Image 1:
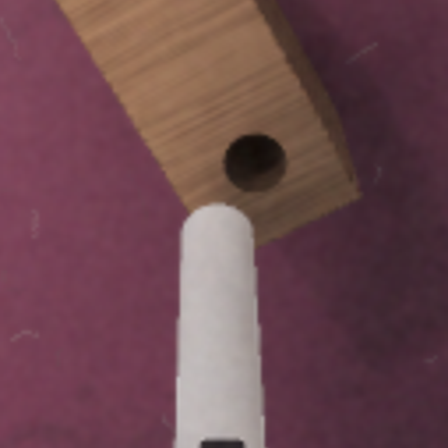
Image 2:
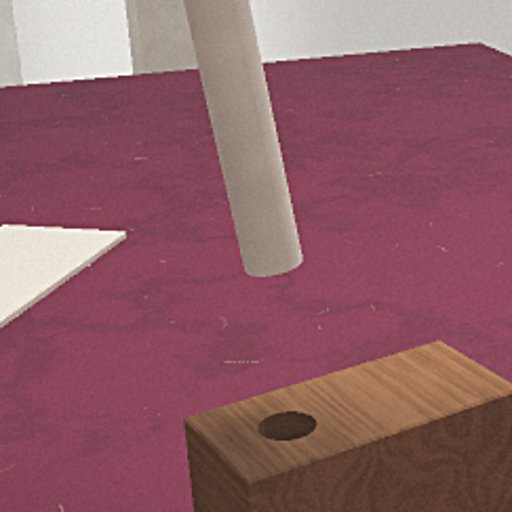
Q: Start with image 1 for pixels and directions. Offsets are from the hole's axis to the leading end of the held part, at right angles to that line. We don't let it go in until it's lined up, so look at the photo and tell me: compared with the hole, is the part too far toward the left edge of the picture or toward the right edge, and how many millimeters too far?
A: Toward the left edge, 7.1 mm
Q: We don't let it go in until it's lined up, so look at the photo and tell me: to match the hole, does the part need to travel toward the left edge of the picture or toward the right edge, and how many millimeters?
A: Toward the right edge, 7.1 mm
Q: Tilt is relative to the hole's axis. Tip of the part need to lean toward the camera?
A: No
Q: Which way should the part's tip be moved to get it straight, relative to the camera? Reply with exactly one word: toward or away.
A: away
